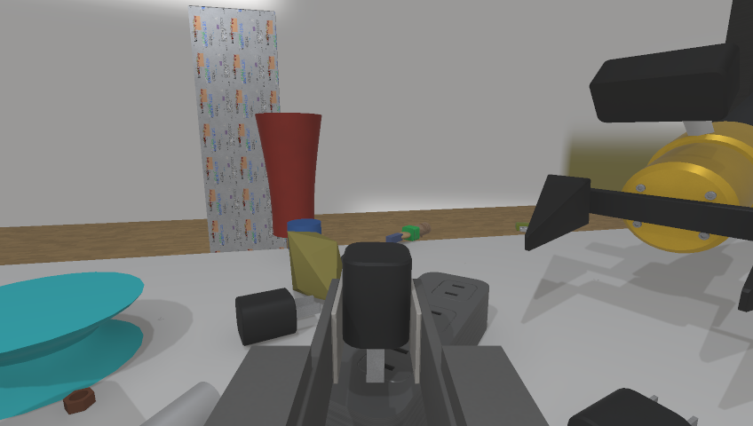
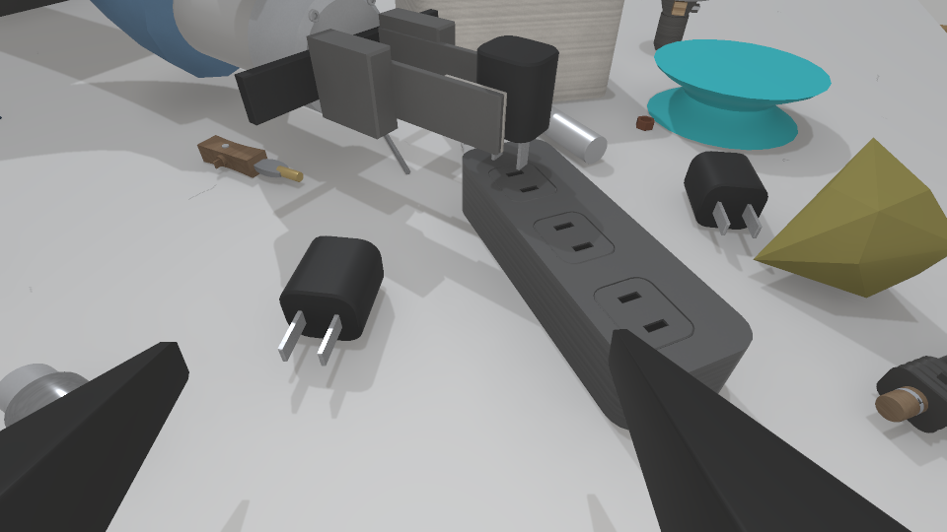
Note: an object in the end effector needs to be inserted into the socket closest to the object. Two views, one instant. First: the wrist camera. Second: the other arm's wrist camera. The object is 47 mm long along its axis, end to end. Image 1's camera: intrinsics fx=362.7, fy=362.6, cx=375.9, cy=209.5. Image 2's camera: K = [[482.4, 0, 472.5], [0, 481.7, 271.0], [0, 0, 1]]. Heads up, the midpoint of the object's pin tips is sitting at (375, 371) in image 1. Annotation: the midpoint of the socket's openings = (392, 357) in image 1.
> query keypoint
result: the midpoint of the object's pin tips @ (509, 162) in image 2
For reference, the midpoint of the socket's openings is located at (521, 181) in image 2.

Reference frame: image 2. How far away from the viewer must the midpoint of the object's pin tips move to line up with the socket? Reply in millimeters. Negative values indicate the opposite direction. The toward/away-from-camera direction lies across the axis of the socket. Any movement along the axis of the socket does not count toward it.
-11.8

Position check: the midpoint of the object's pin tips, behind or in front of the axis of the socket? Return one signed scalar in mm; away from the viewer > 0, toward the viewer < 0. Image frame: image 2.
11.8

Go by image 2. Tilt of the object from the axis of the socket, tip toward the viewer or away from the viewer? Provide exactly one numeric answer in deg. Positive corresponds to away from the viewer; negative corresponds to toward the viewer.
1

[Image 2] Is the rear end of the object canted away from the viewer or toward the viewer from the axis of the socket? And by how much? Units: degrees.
Toward, 1°

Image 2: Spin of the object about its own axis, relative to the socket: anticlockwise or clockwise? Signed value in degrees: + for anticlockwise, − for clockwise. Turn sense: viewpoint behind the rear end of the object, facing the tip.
30

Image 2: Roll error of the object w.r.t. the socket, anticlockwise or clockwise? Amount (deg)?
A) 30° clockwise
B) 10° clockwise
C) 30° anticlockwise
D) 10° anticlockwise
C
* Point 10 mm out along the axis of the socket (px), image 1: (392, 335)
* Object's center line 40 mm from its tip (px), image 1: (377, 270)
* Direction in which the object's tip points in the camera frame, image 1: [-0.02, 0.98, 0.18]
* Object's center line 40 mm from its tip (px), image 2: (516, 68)
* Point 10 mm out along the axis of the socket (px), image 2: (524, 159)
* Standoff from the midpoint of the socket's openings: 1.6 mm
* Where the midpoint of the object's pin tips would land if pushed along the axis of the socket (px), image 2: (508, 165)
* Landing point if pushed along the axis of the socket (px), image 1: (375, 375)

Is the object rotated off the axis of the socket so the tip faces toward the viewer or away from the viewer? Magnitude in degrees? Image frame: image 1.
Toward, 1°

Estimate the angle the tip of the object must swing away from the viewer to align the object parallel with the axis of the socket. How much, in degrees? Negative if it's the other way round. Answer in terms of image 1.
1

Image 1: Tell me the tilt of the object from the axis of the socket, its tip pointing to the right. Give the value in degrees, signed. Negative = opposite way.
-1

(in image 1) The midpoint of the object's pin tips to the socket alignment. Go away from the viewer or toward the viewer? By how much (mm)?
Away, 11.3 mm

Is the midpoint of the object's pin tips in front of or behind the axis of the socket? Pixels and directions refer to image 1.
In front
